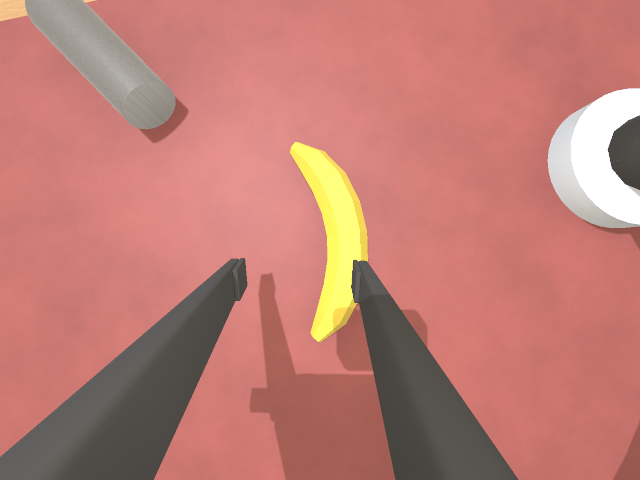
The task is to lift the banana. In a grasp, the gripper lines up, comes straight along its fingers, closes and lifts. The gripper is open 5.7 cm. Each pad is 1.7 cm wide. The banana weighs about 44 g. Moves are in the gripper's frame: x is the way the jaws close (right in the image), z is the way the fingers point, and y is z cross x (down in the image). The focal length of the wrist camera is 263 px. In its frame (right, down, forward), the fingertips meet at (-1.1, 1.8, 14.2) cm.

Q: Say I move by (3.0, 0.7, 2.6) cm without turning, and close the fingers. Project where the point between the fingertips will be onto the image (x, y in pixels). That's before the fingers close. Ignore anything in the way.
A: (348, 264)

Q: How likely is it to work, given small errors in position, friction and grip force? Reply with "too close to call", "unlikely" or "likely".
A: likely

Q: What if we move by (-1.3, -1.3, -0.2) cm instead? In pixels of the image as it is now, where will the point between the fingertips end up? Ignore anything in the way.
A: (274, 251)

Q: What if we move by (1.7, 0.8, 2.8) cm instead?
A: (329, 263)

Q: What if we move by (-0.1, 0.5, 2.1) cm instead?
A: (300, 264)

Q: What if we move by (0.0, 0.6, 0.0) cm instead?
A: (299, 282)

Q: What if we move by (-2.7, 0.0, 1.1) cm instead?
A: (254, 263)
